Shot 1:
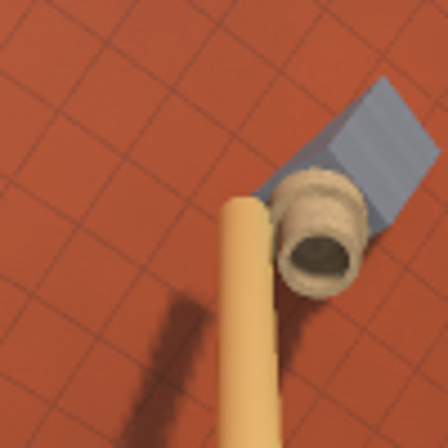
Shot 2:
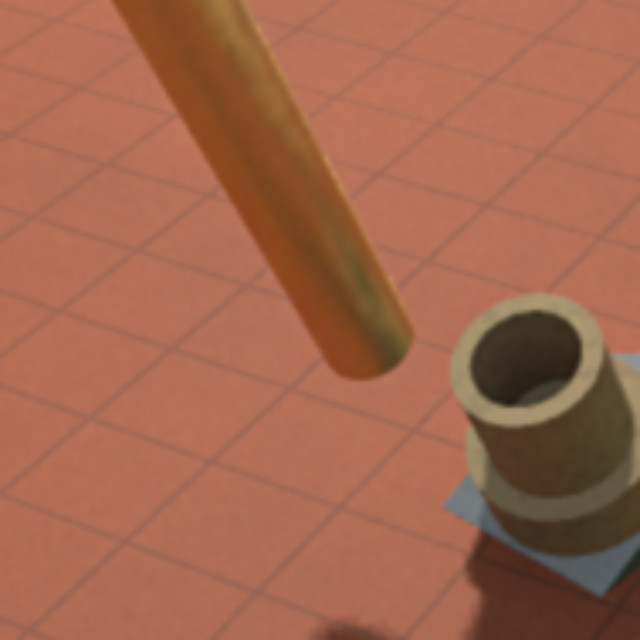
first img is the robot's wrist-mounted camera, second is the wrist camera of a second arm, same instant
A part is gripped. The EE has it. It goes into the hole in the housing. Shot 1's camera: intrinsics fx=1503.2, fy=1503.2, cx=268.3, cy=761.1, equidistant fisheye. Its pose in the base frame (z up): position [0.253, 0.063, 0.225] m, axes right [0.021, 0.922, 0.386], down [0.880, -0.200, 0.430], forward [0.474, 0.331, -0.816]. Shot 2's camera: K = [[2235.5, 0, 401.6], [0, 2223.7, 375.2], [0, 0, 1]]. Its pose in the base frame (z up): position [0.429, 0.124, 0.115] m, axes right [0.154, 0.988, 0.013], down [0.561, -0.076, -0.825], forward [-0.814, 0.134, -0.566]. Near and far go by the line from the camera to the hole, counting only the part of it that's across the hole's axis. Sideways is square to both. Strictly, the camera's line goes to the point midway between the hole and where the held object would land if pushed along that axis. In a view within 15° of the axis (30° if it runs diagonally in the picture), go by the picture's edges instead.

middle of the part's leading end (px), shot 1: [243, 219]
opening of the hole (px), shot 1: [319, 261]
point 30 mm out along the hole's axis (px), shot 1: [328, 360]
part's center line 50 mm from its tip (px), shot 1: [247, 397]
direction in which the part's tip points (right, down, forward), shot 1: [-0.02, -0.72, 0.69]
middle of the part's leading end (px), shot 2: [368, 340]
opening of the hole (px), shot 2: [525, 358]
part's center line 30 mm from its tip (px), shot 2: [236, 104]
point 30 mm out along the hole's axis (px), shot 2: [408, 113]
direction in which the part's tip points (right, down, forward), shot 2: [0.29, 0.53, 0.80]
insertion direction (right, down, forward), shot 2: [0.30, 0.54, 0.79]
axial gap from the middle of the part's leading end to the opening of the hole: 0.2 mm
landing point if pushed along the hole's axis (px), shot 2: [369, 342]
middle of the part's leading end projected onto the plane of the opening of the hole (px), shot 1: [243, 218]
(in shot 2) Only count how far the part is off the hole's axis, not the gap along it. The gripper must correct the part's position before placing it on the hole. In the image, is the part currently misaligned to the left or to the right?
To the left
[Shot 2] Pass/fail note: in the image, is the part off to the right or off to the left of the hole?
Off to the left
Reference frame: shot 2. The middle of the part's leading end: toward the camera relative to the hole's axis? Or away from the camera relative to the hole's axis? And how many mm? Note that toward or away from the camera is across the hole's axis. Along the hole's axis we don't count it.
away, 8.7 mm
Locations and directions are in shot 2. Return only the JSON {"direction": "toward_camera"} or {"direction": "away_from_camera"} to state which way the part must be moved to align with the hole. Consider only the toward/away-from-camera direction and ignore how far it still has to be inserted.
{"direction": "toward_camera"}
